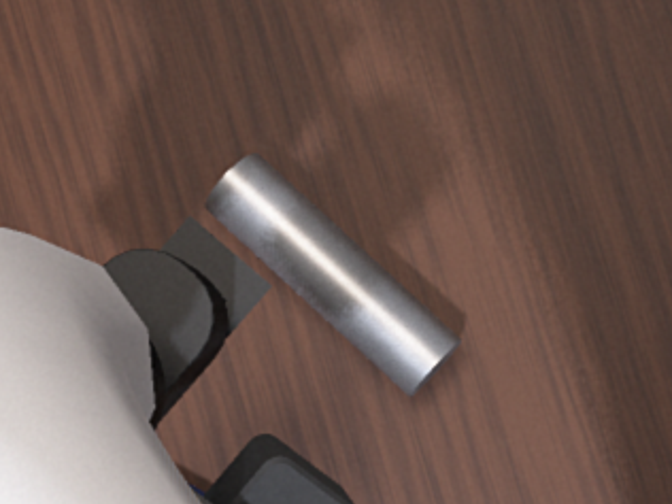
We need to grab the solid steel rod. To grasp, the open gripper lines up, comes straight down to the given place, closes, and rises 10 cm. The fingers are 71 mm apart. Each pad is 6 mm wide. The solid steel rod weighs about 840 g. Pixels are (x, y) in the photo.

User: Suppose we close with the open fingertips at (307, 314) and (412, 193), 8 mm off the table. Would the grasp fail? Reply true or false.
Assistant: false
